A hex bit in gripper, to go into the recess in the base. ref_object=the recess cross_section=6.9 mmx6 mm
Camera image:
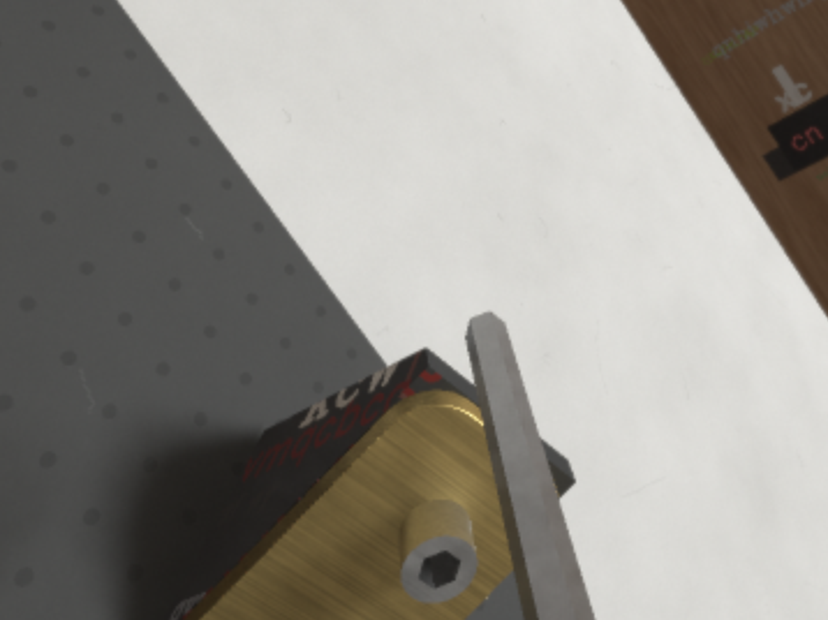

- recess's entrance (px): (439, 569)
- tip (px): (484, 328)
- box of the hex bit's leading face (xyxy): [465, 310, 504, 346]
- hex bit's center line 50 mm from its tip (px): (554, 599)
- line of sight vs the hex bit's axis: 30.0 degrees
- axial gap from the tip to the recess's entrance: 0.13 cm
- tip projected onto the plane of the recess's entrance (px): (483, 324)
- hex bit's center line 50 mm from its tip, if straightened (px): (561, 592)
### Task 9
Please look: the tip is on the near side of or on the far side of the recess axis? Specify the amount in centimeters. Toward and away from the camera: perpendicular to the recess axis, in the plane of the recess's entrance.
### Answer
near side, 3.88 cm
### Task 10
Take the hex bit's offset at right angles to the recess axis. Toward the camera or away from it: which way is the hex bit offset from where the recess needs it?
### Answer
Toward
